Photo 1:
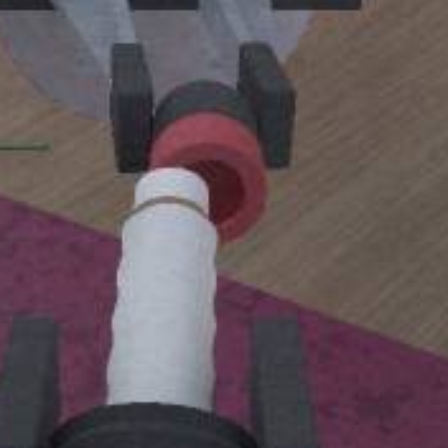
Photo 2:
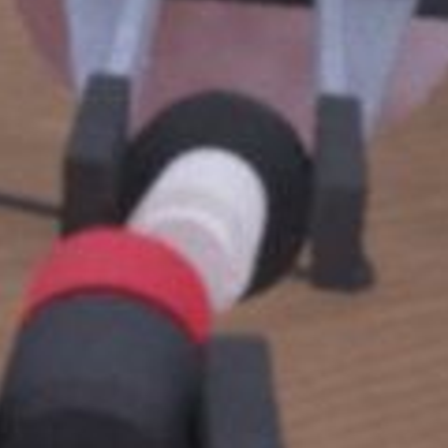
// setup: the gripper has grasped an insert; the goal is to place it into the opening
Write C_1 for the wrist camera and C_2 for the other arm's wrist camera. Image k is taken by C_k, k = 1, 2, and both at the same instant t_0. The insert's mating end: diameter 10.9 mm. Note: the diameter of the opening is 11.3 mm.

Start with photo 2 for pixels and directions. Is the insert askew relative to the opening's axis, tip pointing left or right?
left
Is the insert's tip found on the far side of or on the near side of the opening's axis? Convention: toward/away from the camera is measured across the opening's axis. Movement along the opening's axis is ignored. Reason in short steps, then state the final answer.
Photo 2: tip at (179, 269), opening at (120, 307)
Photo 1: tip at (172, 190), opening at (208, 194)
Let g be the gap along the axis, d the offset away from photo 2's camera, and s the offset to the right in photo 2
s ≈ 5.2 mm
In photo 2 it looks 4.7 mm out along the axis: 0.59 g - 0.81 d + 0.02 s = 4.7
In photo 1 it looks -0.9 mm out along the axis: 0.5 g + 0.87 d + 0.03 s = -0.9
Solving: g = 3.4 mm, d = -3.2 mm
So: near side
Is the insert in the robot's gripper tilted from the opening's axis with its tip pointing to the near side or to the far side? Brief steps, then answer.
Tip at (179, 269)
50 mm back along its center line: (218, 188)
If it were straight, that would be at (210, 48)
The difference has a component of 122.1 px to the far side
At about 6.72 px/mm, that's 122.1 / 6.72 = 18.2 mm
Its rear end leans asin(18.2 / 50) = 21° that way, so its tip points to the near side
So: near side
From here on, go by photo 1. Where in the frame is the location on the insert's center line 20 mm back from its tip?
(164, 310)
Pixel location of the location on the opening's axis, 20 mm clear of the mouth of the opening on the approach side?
(212, 271)
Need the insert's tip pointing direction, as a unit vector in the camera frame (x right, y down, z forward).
[0.04, -0.63, 0.78]
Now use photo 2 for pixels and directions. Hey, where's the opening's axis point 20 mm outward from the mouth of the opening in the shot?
(141, 198)
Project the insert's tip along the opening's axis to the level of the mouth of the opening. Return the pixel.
(176, 290)
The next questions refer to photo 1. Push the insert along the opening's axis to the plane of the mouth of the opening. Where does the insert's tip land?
(172, 178)
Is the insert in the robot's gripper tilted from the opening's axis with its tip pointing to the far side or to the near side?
near side
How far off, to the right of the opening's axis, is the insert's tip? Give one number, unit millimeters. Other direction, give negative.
-5.4
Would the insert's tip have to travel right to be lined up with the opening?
yes
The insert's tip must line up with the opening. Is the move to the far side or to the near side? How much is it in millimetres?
2.8 mm to the far side
